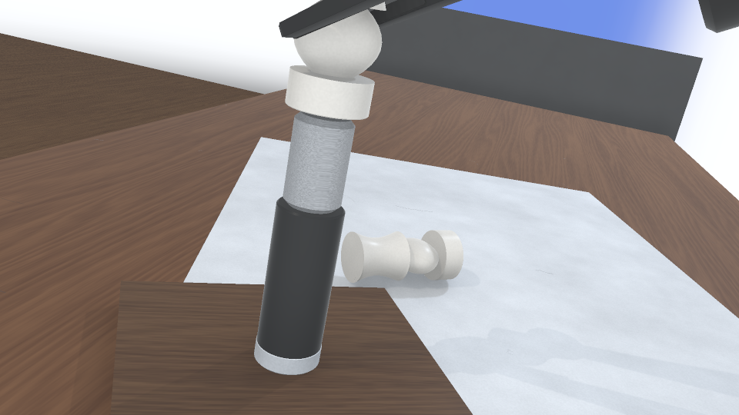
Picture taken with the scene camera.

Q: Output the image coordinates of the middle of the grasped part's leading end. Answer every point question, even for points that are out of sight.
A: (326, 109)

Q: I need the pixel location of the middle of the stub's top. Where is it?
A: (325, 115)

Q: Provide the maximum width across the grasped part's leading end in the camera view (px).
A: 84 px

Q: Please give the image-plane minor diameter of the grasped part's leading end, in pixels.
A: 15 px

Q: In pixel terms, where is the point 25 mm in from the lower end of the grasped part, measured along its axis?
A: (340, 24)

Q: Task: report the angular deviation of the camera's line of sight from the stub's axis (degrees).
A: 79°

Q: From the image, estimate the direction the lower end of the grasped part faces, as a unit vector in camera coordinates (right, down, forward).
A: [-0.18, 0.93, 0.32]

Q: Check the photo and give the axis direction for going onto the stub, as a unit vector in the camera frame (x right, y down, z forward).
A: [-0.18, 0.93, 0.32]

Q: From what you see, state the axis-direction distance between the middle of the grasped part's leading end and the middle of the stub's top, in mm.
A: 1.9 mm

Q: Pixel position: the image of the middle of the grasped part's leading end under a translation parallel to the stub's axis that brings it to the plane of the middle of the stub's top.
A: (325, 115)

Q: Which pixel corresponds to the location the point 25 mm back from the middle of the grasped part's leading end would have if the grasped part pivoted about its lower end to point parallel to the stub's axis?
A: (340, 24)
